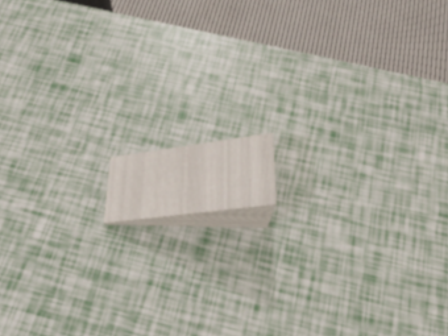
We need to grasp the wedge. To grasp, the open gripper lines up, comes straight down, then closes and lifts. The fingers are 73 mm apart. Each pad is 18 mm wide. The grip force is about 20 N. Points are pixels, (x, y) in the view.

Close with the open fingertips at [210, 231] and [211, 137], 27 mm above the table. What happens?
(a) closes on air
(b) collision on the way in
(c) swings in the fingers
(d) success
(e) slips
d
